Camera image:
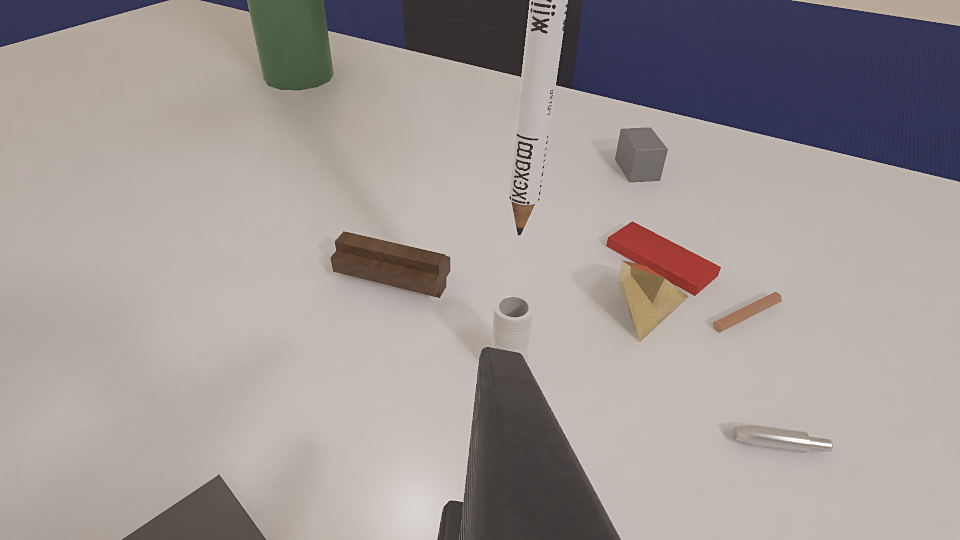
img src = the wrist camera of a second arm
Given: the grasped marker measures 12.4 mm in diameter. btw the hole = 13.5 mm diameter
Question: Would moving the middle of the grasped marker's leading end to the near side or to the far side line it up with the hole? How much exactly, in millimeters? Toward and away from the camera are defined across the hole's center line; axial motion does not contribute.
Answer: 0.2 mm to the near side
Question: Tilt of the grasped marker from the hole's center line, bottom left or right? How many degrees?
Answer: 3 deg left
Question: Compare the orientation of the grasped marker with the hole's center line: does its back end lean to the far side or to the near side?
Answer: Far side
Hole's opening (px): (513, 306)
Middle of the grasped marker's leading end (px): (519, 234)
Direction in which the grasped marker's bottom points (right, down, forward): [-0.07, 0.83, 0.55]
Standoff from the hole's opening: 40.2 mm
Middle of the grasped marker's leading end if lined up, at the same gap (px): (519, 235)
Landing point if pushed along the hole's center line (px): (513, 305)
